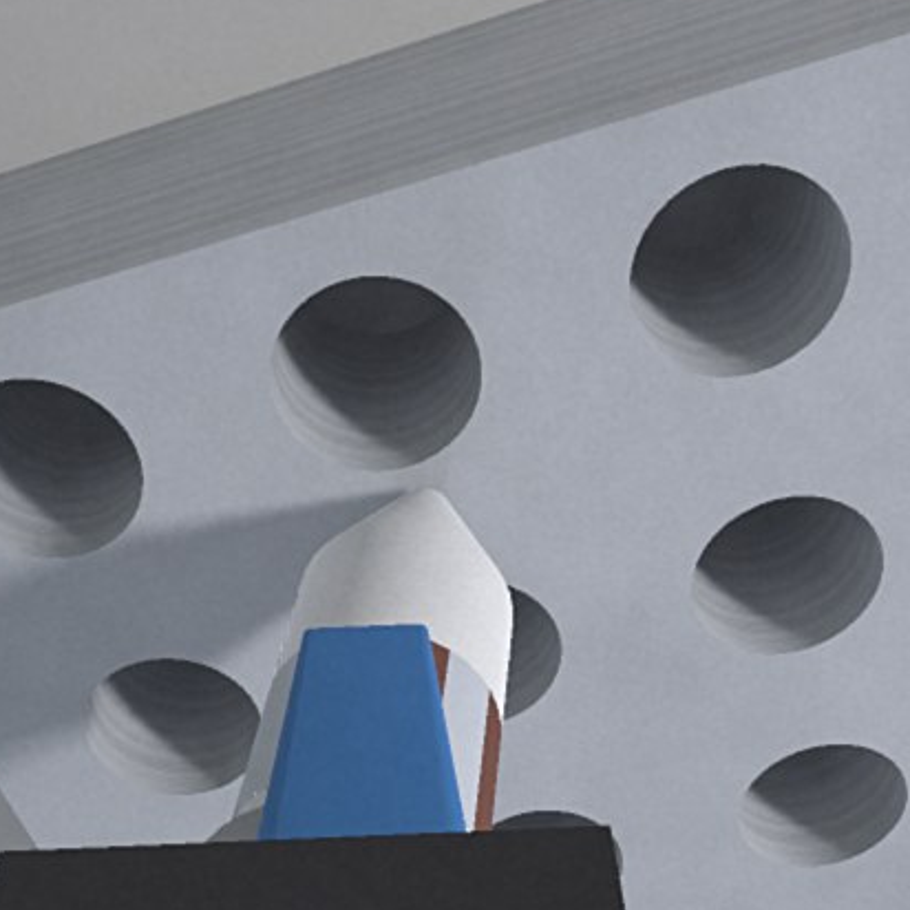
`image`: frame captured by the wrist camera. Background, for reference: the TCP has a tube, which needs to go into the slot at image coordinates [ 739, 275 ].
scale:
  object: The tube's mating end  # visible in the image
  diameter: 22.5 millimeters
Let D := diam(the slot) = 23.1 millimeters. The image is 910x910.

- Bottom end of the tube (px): [425, 509]
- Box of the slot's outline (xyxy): [629, 164, 851, 376]
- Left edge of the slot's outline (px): [630, 304]
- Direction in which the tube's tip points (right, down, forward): [0.11, -0.66, 0.75]
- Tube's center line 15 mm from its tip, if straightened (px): [429, 584]
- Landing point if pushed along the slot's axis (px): [424, 499]
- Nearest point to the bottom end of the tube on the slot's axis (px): [743, 284]
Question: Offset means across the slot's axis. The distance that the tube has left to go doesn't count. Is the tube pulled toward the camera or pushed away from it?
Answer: pushed
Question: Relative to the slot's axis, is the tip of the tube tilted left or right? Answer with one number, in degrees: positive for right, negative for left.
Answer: 7
